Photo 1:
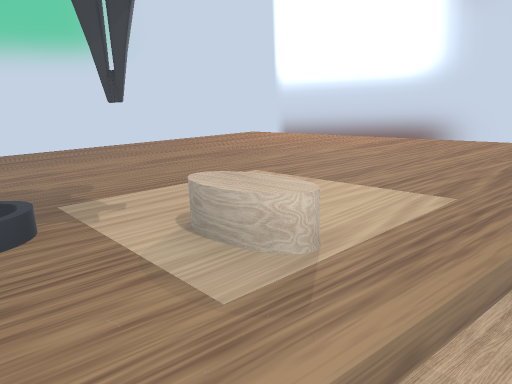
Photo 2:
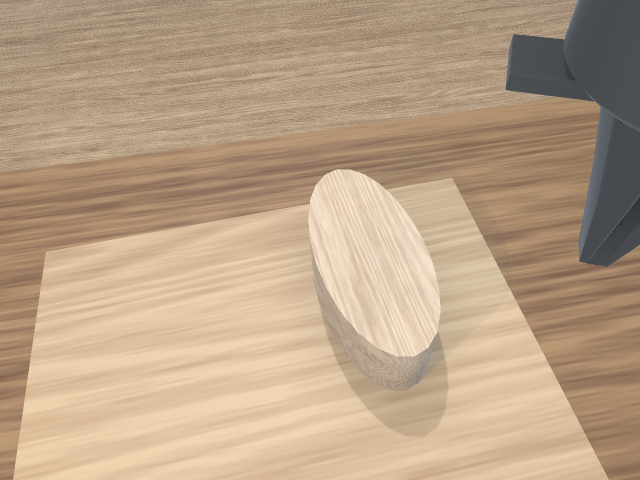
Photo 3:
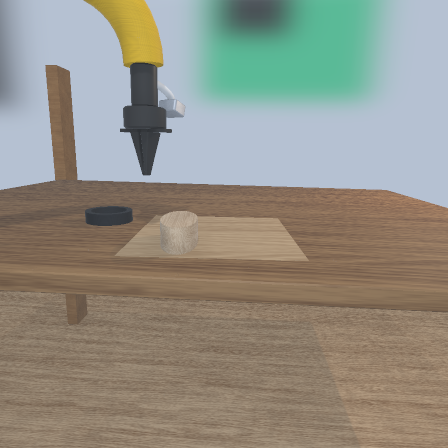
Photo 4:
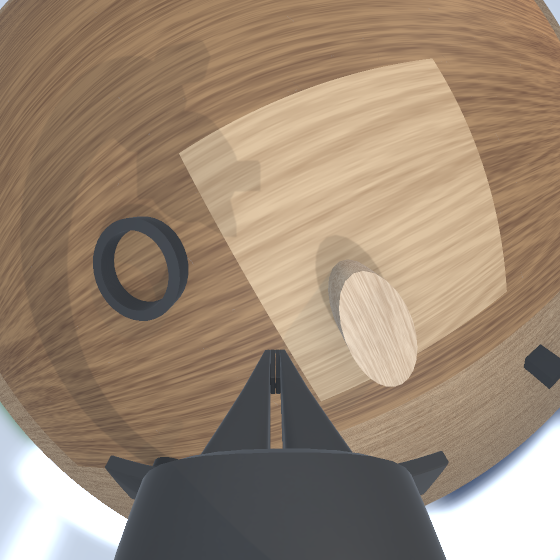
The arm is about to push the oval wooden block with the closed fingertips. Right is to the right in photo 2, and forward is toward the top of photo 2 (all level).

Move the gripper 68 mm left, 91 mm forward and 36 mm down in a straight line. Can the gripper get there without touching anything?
Yes
